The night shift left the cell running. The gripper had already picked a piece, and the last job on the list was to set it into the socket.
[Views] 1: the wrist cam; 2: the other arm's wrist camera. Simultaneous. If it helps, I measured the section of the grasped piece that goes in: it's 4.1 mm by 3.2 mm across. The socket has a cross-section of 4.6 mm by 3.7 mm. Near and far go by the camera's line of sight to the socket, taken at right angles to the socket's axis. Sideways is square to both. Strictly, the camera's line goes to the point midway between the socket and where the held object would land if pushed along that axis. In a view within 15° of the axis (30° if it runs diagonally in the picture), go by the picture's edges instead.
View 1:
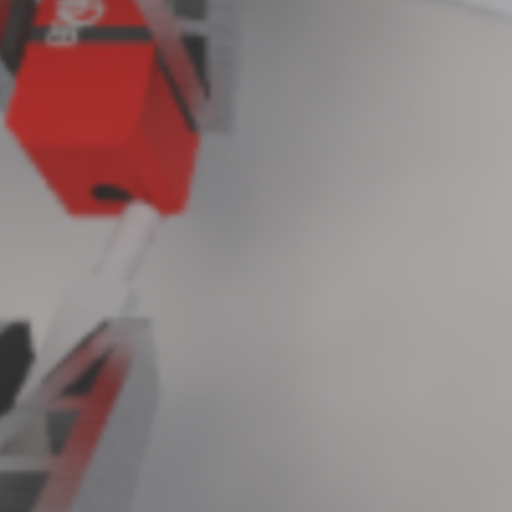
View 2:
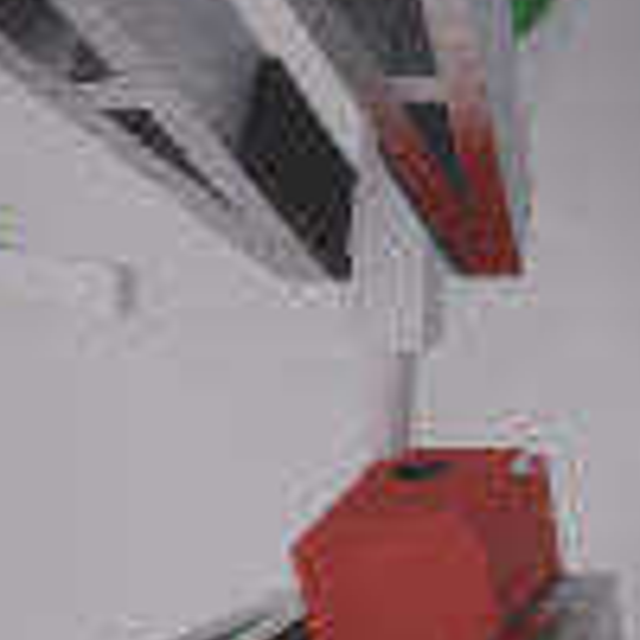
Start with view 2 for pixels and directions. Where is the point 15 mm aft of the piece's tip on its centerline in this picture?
(395, 277)

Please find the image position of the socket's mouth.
(421, 468)

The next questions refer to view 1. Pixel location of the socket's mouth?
(111, 195)

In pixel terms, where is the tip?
(145, 210)

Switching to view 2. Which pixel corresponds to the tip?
(383, 451)

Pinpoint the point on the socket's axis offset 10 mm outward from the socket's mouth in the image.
(399, 351)

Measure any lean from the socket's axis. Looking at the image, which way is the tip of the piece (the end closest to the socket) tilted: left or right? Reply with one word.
left

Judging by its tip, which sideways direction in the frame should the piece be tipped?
Right

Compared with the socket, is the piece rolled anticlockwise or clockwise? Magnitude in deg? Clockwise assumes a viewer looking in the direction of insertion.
Hard to tell from this view: somewhere between 14 degrees clockwise and 25 degrees anticlockwise. I'd look again from closer, or from another side.

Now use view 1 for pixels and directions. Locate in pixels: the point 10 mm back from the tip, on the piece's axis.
(107, 285)

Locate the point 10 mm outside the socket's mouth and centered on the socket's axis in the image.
(93, 272)

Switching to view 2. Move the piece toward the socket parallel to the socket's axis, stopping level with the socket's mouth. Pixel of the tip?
(385, 461)

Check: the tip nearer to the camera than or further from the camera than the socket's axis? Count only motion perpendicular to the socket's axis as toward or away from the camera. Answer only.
Further

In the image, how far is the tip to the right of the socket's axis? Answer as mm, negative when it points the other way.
-2.5

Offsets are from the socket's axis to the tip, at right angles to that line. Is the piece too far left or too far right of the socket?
left

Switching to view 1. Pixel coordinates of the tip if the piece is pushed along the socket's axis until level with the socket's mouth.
(147, 203)

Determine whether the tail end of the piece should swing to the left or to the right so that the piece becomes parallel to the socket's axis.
Right
